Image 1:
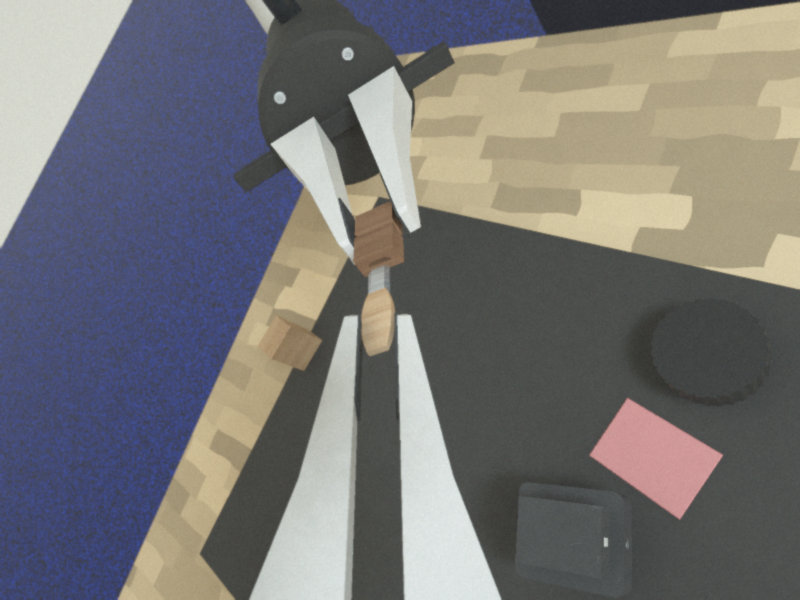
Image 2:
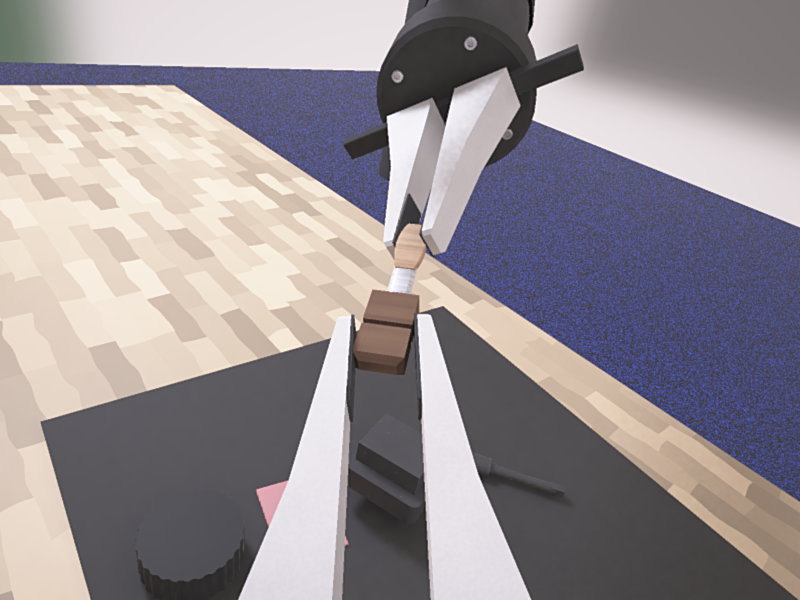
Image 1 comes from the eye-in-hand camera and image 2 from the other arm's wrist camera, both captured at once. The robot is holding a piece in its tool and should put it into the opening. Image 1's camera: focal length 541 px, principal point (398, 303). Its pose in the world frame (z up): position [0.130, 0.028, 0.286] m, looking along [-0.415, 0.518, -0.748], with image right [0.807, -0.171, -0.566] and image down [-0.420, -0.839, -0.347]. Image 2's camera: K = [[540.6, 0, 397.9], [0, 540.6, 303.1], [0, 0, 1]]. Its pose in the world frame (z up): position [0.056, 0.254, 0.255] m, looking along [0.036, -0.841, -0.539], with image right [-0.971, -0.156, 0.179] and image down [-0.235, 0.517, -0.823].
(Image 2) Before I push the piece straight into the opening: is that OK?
Yes. It's lined up and straight, so push it straight in.
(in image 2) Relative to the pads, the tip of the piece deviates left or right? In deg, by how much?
0 degrees
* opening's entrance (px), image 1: (378, 261)
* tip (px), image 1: (378, 268)
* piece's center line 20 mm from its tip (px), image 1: (378, 318)
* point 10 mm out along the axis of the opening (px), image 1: (378, 284)
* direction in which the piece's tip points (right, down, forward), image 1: [-0.02, -0.72, 0.69]
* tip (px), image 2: (398, 293)
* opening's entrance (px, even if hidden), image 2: (396, 301)
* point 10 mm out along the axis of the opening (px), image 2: (402, 277)
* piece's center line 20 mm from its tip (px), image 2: (410, 248)
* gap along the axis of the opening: 3.2 mm
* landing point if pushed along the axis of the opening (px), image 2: (396, 300)
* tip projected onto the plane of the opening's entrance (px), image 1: (378, 261)
